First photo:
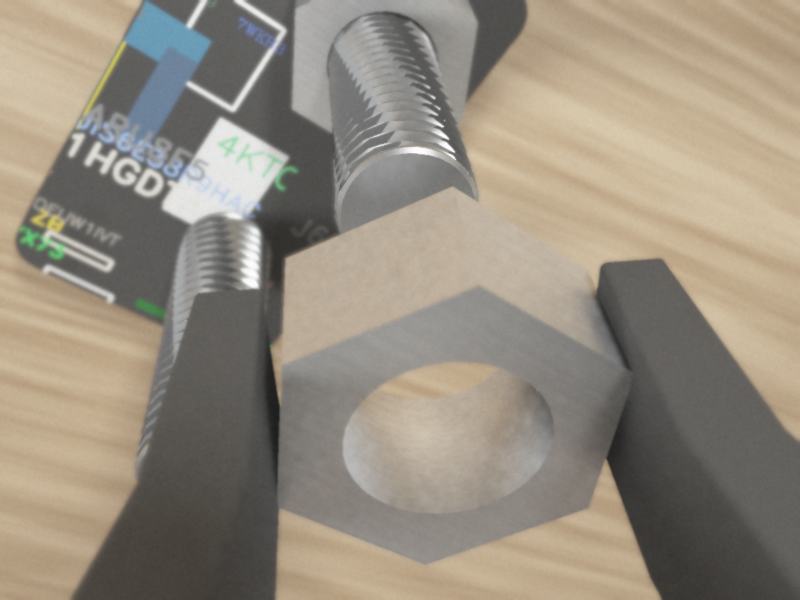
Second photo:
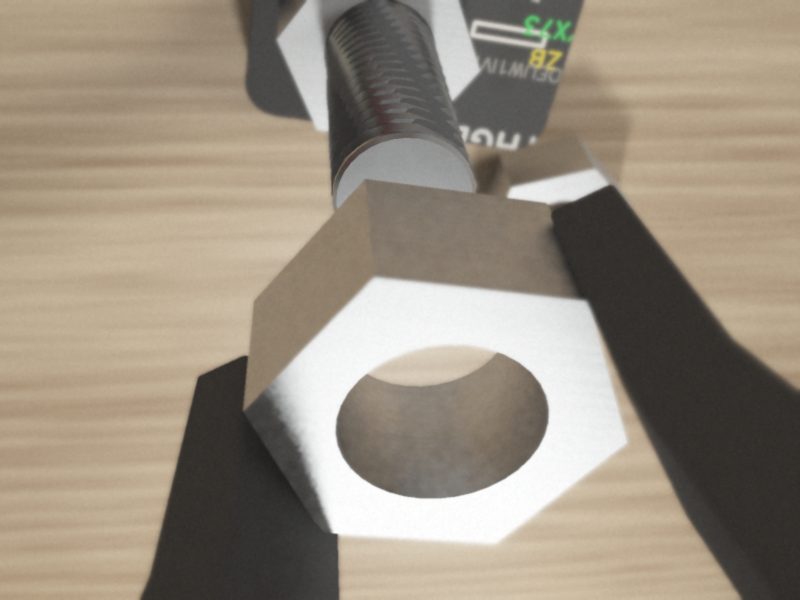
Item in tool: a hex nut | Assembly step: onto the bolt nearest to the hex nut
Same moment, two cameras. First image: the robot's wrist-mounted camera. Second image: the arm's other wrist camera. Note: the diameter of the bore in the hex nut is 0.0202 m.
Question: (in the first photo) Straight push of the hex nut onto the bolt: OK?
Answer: Yes. It's lined up and straight, so push it straight on.
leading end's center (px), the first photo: (429, 332)
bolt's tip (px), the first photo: (408, 214)
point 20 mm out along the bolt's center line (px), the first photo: (424, 303)
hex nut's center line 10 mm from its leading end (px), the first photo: (440, 393)
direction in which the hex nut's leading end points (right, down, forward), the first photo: [-0.08, -0.59, 0.80]
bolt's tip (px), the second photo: (404, 200)
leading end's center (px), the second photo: (424, 316)
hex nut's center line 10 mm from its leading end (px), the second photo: (434, 377)
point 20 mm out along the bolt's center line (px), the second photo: (419, 288)
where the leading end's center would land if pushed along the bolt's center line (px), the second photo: (404, 200)
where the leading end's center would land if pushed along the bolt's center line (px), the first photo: (408, 214)
